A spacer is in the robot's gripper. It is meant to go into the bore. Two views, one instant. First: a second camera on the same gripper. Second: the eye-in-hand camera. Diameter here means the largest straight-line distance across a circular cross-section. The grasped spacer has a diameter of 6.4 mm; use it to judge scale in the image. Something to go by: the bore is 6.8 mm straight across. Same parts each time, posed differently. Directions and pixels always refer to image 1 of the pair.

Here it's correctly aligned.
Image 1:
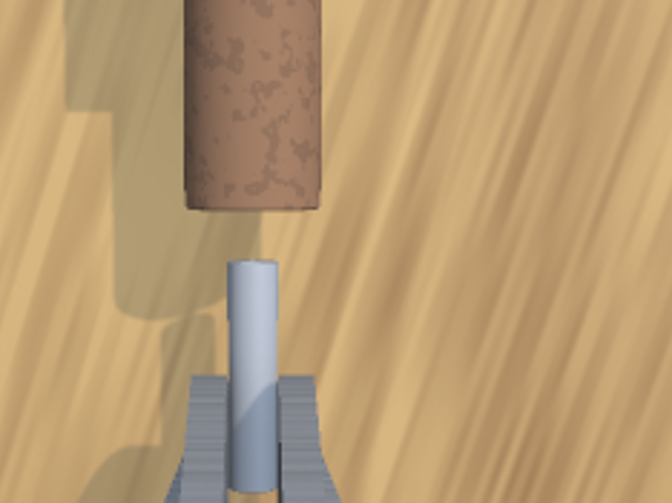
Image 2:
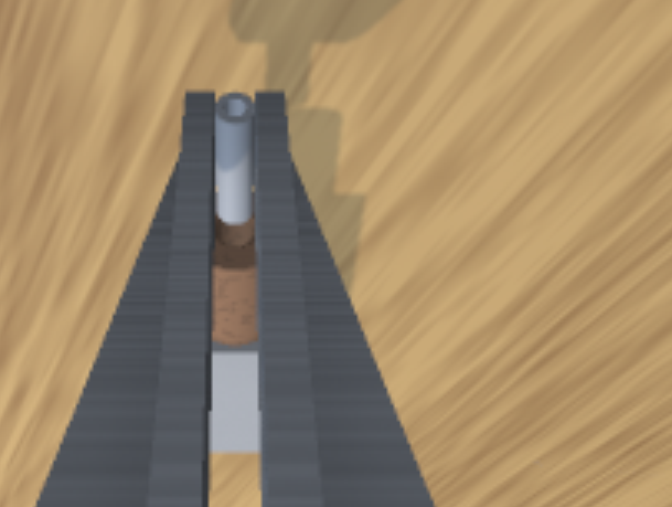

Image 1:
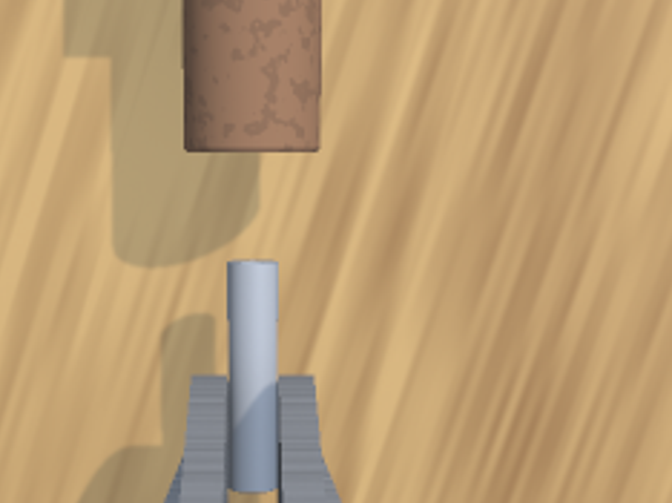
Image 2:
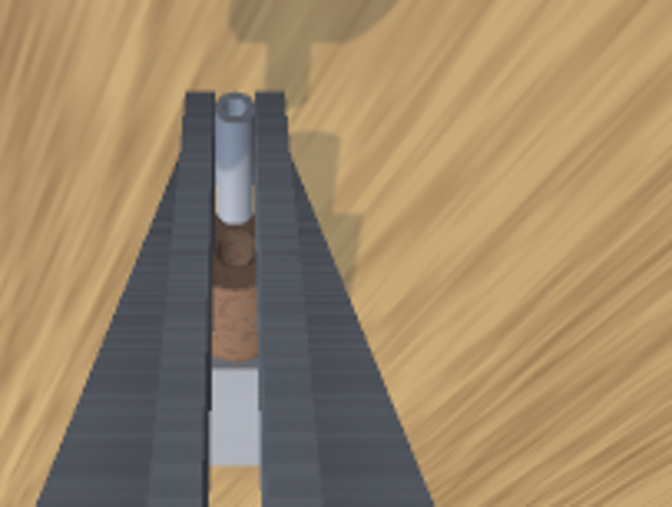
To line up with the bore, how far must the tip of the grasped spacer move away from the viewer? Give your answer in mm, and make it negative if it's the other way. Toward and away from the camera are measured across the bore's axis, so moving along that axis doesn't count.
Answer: -0.1
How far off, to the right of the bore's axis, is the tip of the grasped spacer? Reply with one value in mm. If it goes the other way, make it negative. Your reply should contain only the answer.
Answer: 0.1
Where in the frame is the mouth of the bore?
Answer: (252, 151)

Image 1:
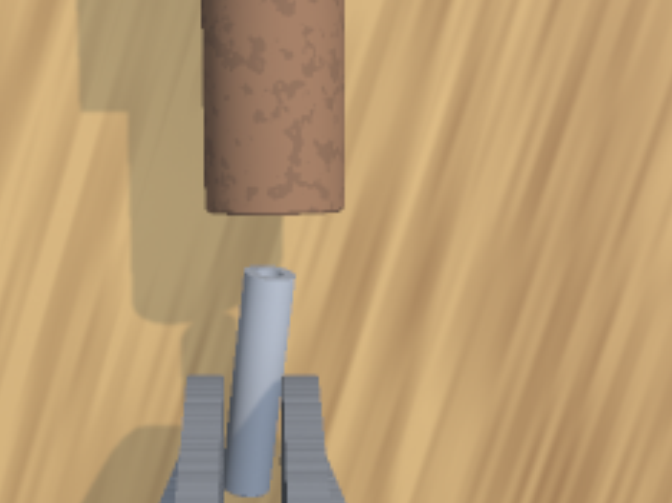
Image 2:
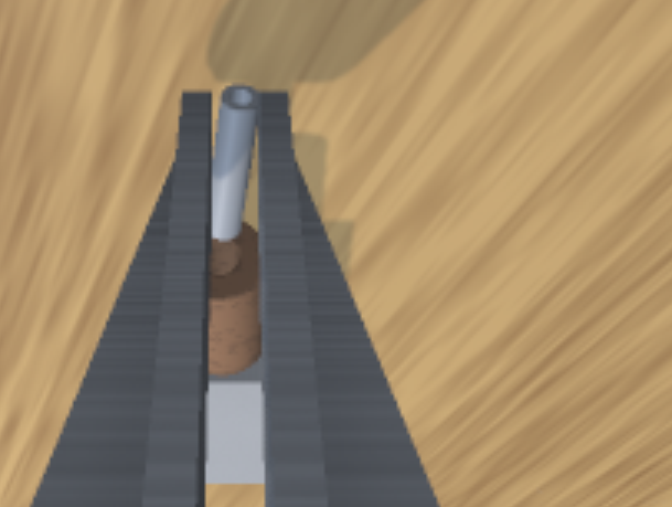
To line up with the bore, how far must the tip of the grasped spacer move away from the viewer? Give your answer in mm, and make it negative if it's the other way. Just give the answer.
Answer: -1.4
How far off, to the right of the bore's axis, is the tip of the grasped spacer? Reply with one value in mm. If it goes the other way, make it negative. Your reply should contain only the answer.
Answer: -0.7
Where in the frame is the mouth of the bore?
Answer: (275, 211)

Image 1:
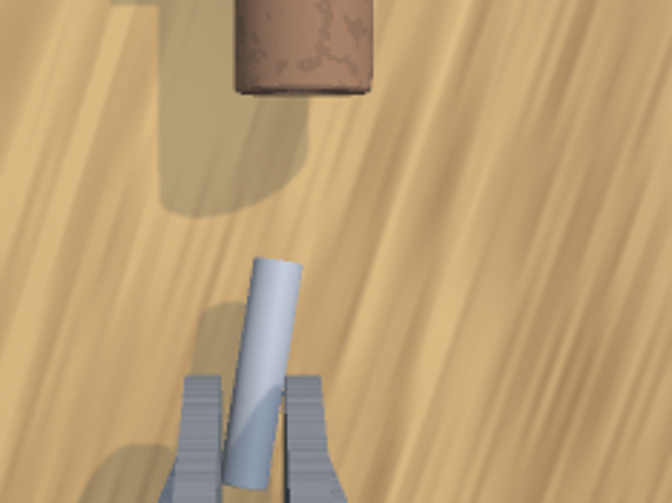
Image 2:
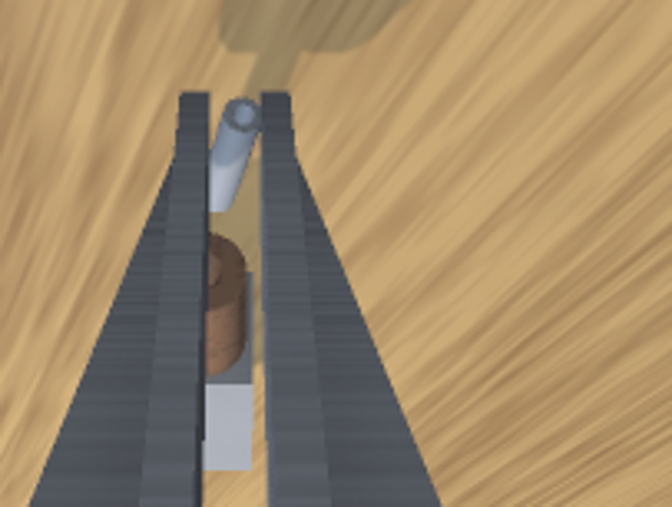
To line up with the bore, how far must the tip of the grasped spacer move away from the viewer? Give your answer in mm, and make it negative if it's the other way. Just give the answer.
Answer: -3.4
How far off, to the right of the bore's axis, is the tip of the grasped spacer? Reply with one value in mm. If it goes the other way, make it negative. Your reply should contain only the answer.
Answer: -3.1
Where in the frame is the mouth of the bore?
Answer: (303, 93)
